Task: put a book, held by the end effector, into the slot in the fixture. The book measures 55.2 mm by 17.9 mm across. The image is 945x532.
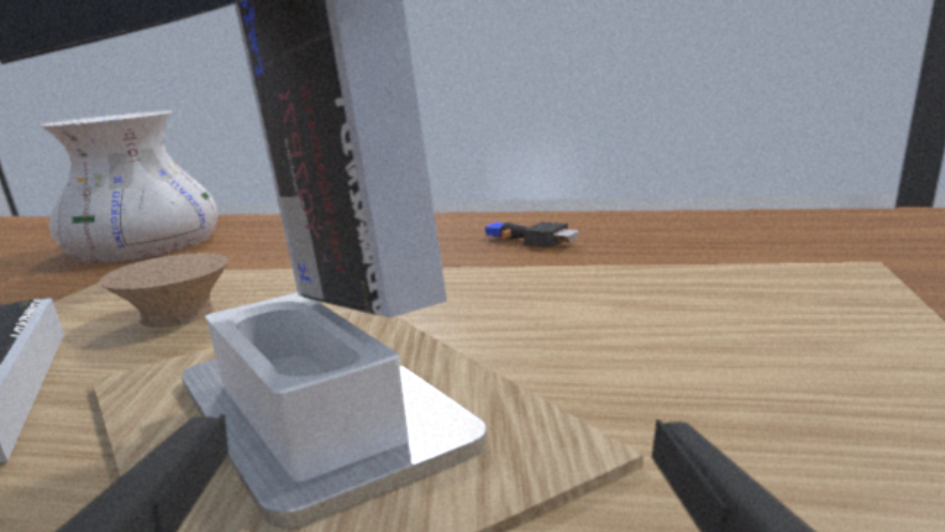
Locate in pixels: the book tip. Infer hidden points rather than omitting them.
(364, 298)

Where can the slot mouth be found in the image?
(292, 333)

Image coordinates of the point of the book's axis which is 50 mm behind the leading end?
(326, 96)

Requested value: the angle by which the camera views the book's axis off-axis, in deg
79.0°

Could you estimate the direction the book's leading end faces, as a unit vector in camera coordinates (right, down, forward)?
[0.14, 0.94, 0.32]

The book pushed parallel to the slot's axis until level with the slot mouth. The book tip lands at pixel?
(367, 318)

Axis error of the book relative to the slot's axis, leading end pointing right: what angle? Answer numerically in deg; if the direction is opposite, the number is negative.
1.8

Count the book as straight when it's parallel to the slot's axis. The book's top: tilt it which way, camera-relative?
Toward the camera.

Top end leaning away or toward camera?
away

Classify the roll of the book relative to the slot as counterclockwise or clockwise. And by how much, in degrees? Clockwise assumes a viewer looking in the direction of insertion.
Counterclockwise, 4.4°

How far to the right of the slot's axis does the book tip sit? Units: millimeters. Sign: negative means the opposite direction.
20

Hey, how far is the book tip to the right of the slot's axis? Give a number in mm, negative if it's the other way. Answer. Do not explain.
20

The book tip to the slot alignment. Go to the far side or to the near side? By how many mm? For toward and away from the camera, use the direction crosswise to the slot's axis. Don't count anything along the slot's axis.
Near side, 3 mm

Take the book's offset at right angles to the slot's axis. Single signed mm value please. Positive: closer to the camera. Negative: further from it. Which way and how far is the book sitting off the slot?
-3
